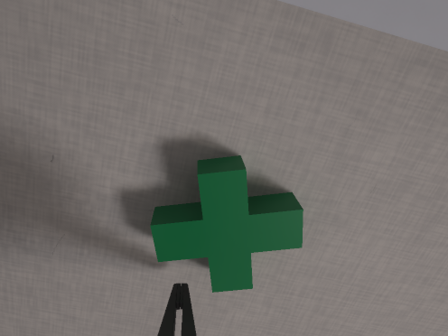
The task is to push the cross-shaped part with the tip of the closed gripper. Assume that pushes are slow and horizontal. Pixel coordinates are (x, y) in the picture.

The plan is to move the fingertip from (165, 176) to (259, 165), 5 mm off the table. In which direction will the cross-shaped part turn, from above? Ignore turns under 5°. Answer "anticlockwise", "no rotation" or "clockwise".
clockwise

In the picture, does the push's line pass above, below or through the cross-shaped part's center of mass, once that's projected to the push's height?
Above it

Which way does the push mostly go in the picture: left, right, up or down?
right
